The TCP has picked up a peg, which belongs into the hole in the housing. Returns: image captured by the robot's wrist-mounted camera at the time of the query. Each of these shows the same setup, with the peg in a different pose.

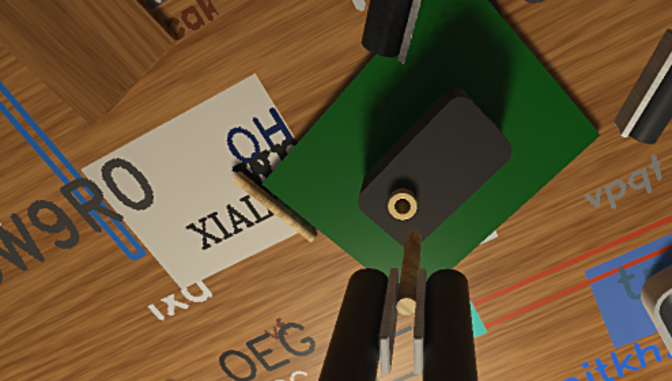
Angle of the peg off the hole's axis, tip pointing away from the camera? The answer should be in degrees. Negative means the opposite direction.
-2

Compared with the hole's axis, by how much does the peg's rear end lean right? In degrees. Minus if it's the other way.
-3

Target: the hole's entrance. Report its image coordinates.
(402, 206)

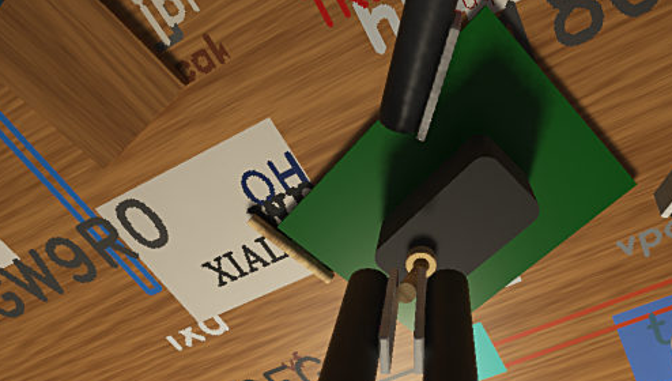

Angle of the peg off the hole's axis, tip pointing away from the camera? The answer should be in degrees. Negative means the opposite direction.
25

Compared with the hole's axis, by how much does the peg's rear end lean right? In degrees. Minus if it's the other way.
-4

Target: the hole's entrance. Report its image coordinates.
(421, 265)

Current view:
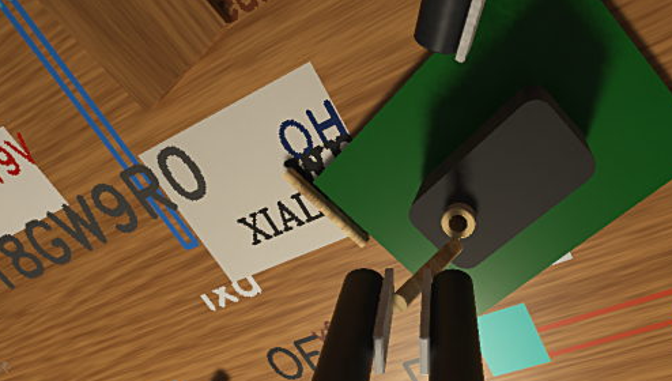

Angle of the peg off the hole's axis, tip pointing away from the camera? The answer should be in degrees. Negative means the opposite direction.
1

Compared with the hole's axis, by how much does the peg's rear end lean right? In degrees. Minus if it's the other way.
-16

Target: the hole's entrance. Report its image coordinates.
(458, 223)

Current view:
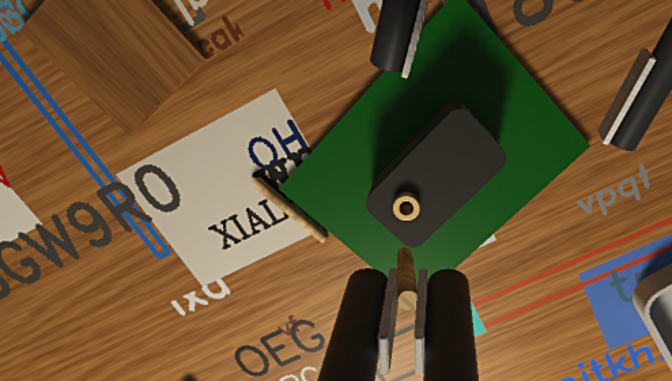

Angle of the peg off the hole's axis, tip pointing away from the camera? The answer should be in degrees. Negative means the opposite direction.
7

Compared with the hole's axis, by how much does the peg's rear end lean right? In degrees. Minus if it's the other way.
2

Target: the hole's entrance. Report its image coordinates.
(406, 208)

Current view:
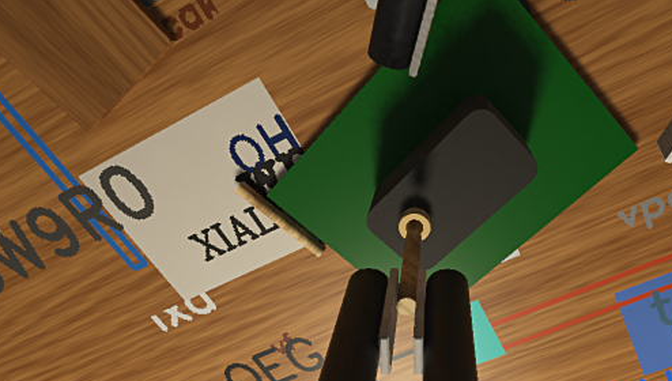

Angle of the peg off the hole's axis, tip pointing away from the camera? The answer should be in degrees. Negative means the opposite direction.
0

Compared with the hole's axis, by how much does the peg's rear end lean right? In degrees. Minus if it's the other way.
0

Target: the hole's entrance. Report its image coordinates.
(414, 227)

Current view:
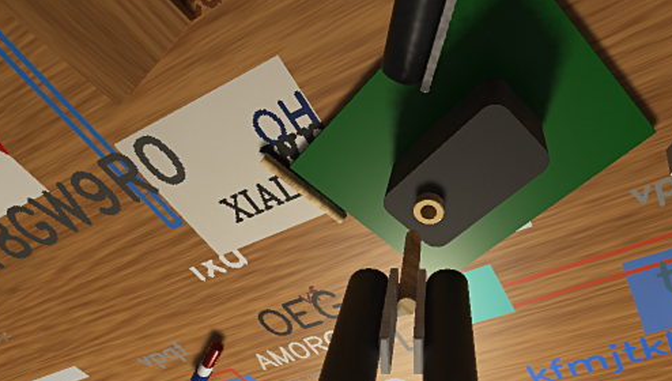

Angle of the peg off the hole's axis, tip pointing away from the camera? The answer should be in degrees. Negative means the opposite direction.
11

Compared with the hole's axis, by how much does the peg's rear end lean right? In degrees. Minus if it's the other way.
2

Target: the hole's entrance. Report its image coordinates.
(428, 212)
